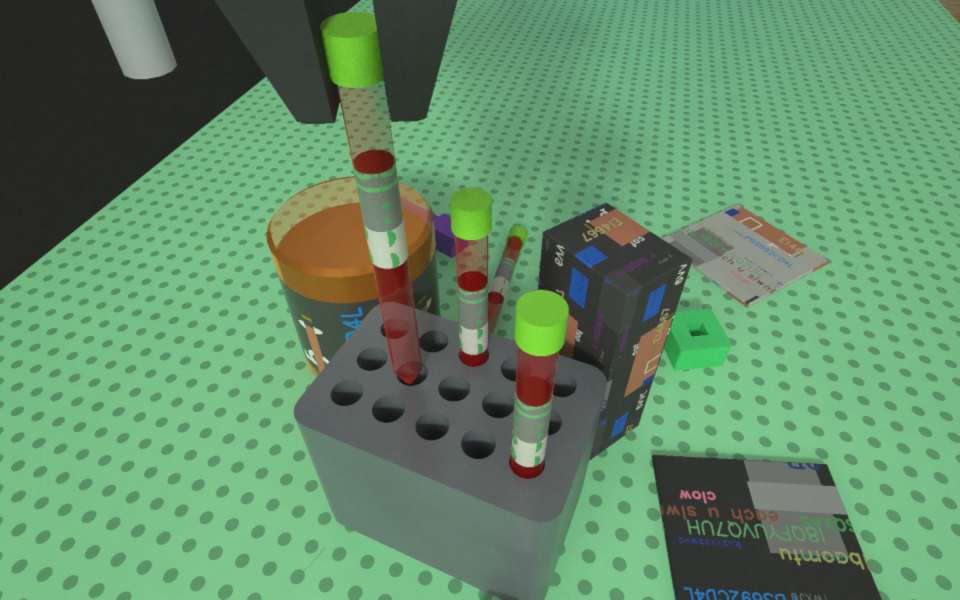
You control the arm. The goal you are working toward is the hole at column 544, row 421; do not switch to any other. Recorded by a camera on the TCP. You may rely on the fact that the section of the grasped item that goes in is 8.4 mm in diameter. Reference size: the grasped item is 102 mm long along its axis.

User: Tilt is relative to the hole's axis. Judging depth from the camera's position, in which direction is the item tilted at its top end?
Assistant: Toward the camera's position

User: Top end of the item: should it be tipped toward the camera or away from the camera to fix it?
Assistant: away

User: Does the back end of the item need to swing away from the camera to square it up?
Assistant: Yes

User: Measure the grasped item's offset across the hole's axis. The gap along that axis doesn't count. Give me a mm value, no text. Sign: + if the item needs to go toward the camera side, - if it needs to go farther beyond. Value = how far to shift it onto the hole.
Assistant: 14.6

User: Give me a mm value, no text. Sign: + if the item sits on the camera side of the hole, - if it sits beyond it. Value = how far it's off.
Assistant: -14.6

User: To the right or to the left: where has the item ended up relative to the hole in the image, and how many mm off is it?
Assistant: To the left, 38.0 mm

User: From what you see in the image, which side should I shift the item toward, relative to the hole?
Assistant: The right
